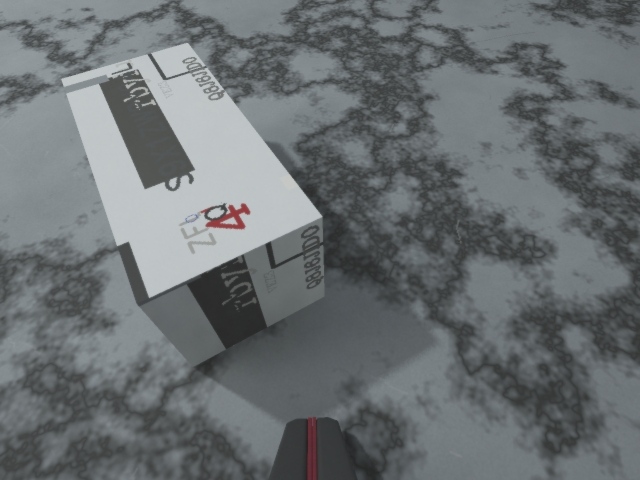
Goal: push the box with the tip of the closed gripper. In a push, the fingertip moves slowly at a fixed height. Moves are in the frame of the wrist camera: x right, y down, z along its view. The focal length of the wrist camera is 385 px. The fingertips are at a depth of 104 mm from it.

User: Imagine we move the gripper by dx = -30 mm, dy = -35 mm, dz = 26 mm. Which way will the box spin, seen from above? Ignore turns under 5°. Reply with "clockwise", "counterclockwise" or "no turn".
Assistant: no turn

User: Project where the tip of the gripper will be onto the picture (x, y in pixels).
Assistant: (226, 283)
